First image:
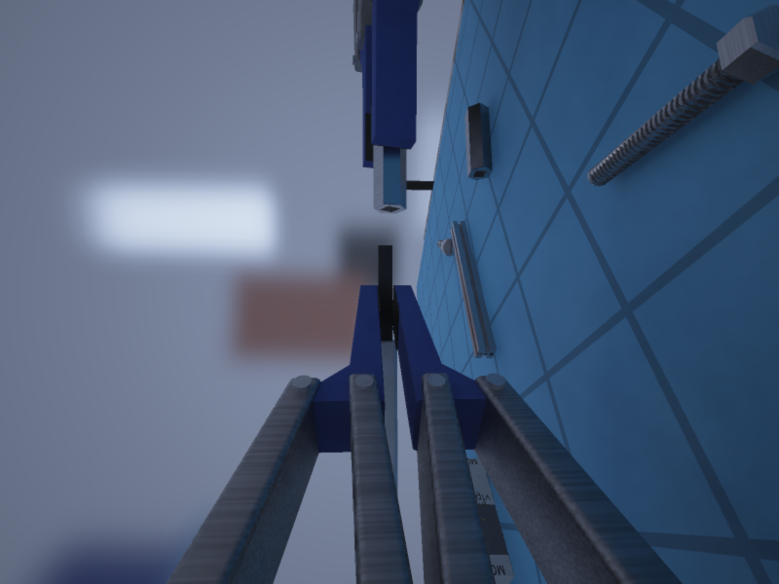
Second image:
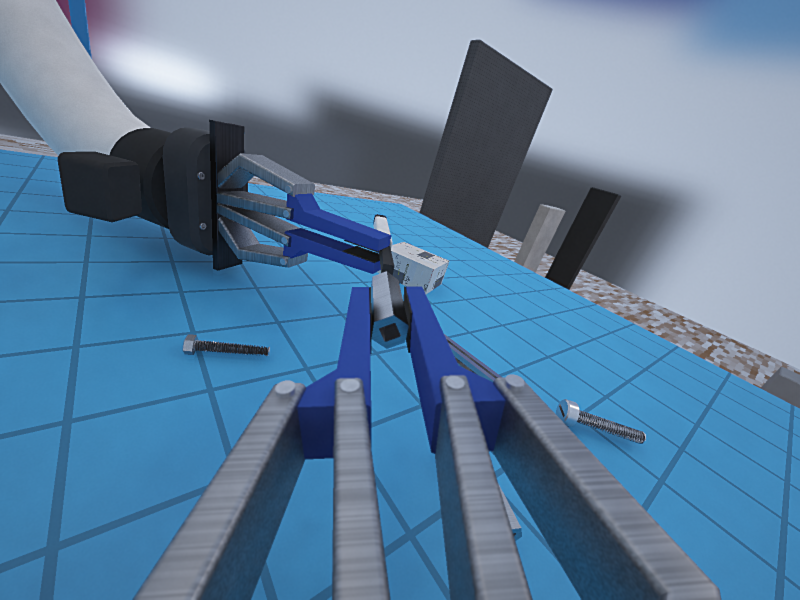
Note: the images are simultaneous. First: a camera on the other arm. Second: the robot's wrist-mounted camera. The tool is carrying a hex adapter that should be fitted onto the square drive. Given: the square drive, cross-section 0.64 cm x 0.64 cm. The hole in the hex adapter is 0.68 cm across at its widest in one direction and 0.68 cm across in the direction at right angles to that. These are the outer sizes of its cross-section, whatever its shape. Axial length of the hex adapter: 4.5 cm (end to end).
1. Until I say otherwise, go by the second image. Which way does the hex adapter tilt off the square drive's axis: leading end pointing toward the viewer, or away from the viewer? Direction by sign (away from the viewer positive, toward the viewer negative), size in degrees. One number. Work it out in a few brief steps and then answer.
If it were straight, the hex adapter would be seen about 24° from end-on
It's seen about 24° from end-on
Its tail end leans 24 - 24 = 0°
Answer: 0

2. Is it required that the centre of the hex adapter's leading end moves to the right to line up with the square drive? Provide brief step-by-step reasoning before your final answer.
Leading end at [384, 284], square drive at [387, 270]
Gap along the axis ≈ 16.5 mm
Pushed straight on, it lands at [382, 272]
Its miss has a component of 5.5 px to the left
Scale that way ≈ 1.82 px/mm
Offset = 5.5 / 1.82 = 3.0 mm
Answer: yes

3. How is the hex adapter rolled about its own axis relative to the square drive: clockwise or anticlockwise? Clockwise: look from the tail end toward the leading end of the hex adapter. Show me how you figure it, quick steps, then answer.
Across its leading end, its midline runs from [371, 289] to [397, 280]
Matched to the square drive, that would run from [370, 282] to [398, 287]
So it's rolled about 32° anticlockwise
Answer: anticlockwise

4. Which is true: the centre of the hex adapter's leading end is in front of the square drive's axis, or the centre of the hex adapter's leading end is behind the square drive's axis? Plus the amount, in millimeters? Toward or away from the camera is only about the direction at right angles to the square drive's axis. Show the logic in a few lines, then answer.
The second image: leading end at [384, 284], square drive at [387, 270]
The first image: leading end at [390, 209], square drive at [385, 246]
Let g be the gap along the axis, d the offset away from the second image's camera, and s the offset to the right in the second image
s ≈ -3.0 mm
In the second image it looks 7.1 mm out along the axis: 0.36 g + 0.93 d + 0.02 s = 7.1
In the first image it looks 16.7 mm out along the axis: 0.98 g - 0.07 d - 0.18 s = 16.7
Solving: g = 16.6 mm, d = 1.3 mm
Answer: 1.3 mm behind

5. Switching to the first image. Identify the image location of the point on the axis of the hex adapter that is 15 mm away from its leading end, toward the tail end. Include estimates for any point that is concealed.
[390, 176]

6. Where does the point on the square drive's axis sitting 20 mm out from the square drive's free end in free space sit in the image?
[385, 203]

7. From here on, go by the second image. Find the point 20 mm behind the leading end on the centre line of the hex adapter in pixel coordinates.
[386, 302]

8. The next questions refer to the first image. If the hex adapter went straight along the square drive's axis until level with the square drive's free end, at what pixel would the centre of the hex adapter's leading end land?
[390, 245]
